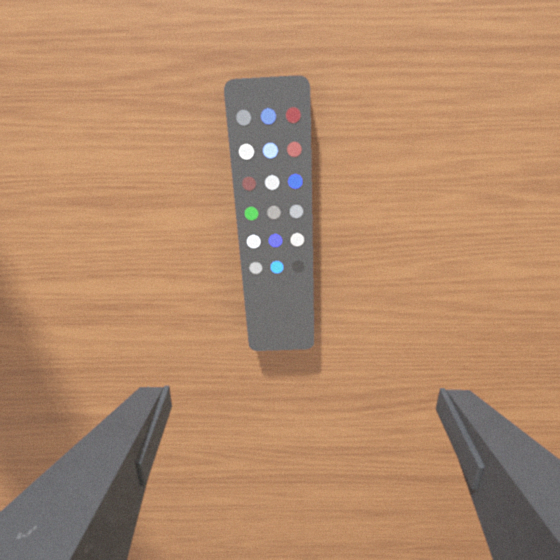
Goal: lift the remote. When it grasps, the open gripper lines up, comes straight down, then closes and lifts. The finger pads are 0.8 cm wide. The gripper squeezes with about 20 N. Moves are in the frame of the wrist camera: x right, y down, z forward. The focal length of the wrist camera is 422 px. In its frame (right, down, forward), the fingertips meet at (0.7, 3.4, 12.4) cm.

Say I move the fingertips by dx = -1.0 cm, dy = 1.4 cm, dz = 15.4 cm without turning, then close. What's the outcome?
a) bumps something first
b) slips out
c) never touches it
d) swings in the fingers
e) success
c

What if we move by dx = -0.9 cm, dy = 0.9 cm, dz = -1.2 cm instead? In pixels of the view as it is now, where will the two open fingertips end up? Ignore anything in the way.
(127, 440) and (420, 442)

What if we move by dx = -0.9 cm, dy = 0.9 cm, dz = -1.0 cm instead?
(129, 438) and (417, 440)

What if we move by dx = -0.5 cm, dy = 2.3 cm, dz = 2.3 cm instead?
(174, 442) and (398, 444)

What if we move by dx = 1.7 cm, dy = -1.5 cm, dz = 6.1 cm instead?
(246, 323) and (424, 325)
